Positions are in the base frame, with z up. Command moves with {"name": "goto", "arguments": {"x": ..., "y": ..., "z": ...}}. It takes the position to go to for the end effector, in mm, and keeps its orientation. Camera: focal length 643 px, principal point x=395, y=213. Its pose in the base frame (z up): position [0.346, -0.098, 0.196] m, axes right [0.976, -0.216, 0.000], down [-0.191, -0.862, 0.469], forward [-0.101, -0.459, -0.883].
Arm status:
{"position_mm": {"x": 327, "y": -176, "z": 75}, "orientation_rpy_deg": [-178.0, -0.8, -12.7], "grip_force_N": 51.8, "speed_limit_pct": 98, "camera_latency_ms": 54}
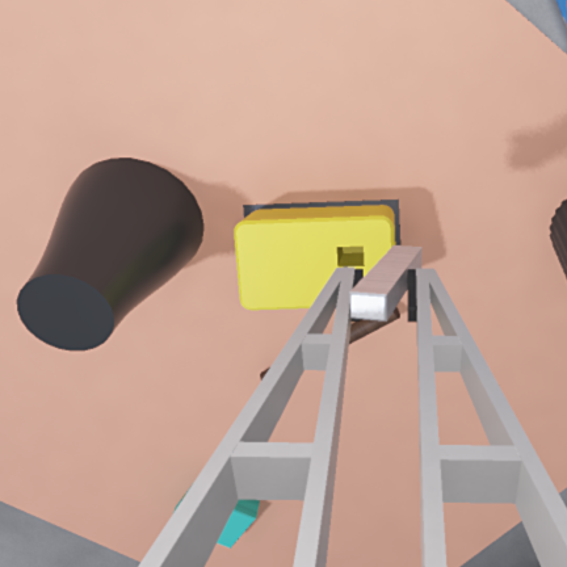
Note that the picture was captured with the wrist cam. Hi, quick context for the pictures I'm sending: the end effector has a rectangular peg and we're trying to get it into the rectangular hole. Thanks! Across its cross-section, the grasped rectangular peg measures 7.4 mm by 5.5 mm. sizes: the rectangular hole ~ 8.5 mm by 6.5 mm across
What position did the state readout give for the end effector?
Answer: {"x": 327, "y": -176, "z": 75}
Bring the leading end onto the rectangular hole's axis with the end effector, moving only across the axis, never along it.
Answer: {"name": "goto", "arguments": {"x": 308, "y": -181, "z": 78}}
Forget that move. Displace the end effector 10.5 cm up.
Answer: {"name": "goto", "arguments": {"x": 327, "y": -176, "z": 180}}
